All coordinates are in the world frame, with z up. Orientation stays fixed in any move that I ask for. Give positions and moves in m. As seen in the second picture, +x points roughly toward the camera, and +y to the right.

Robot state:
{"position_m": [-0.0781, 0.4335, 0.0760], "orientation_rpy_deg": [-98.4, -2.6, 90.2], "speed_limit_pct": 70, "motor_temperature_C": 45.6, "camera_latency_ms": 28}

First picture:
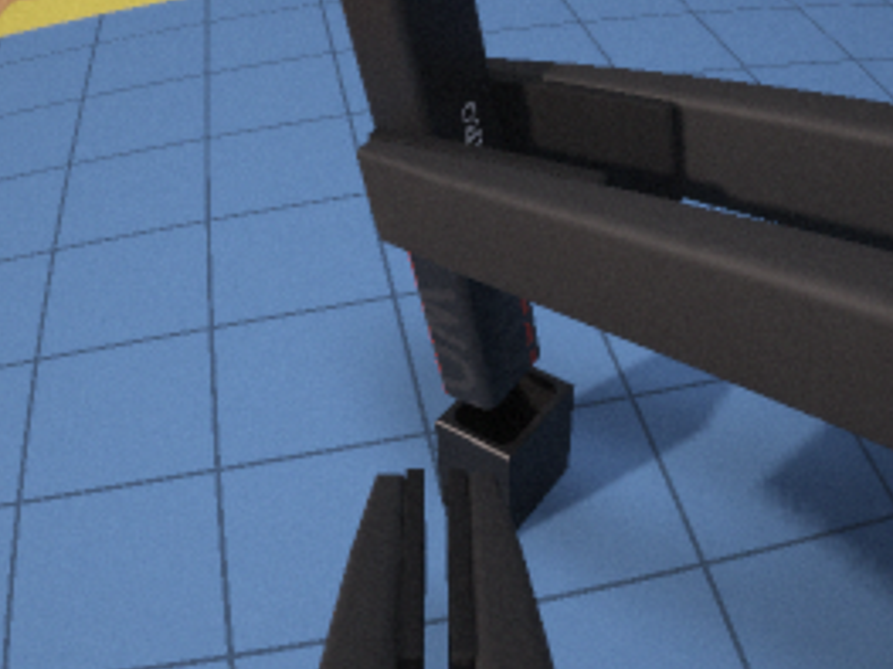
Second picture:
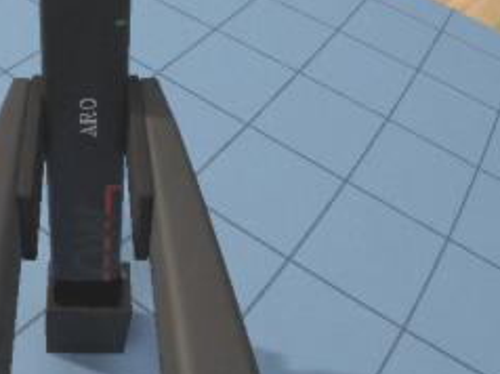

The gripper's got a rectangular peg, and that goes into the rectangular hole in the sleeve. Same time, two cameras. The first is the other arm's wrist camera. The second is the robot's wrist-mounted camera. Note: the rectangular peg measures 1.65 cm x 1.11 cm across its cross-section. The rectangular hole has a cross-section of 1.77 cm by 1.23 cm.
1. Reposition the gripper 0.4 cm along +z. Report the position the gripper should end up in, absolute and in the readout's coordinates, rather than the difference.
[-0.0781, 0.4335, 0.0800]
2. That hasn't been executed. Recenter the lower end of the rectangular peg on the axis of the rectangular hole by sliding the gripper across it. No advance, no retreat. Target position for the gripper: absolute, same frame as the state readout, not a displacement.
[-0.0762, 0.4347, 0.0760]
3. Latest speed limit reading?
70%
